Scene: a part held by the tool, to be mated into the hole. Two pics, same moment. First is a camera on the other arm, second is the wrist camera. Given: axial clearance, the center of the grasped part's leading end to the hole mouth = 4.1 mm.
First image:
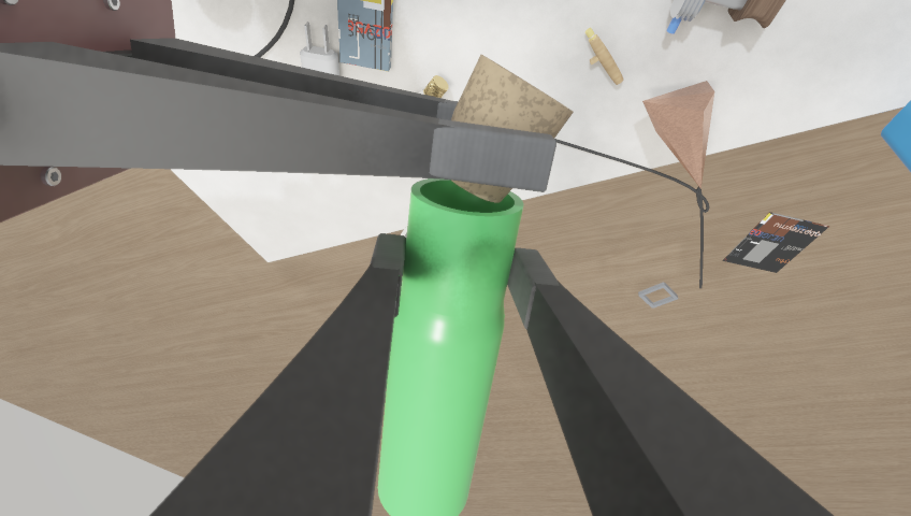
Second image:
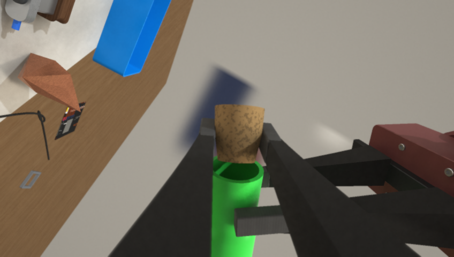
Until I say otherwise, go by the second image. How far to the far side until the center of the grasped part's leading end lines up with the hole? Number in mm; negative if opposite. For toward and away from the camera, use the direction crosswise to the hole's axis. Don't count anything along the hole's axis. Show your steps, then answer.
The second image: leading end at (236, 160), hole at (235, 166)
The first image: leading end at (469, 181), hole at (467, 194)
Let g be the gap along the axis, d the offset away from the second image's camera, and s the offset to the right in the second image
s ≈ 0.0 mm
In the second image it looks 3.6 mm out along the axis: 0.87 g + 0.49 d = 3.6
In the first image it looks 0.0 mm across the axis (right is positive): 1.0 d - 0.09 s = 0.0
Solving: g = 4.1 mm, d = 0.0 mm
Answer: 0.0
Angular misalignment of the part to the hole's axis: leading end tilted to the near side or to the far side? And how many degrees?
near side, 21°
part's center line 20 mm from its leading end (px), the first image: (506, 119)
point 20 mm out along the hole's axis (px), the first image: (478, 125)
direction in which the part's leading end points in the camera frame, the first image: [-0.49, 0.78, 0.38]
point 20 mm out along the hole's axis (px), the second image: (239, 135)
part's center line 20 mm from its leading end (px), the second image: (238, 126)
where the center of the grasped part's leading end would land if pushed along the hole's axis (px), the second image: (235, 166)
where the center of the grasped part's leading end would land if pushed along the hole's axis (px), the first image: (467, 195)
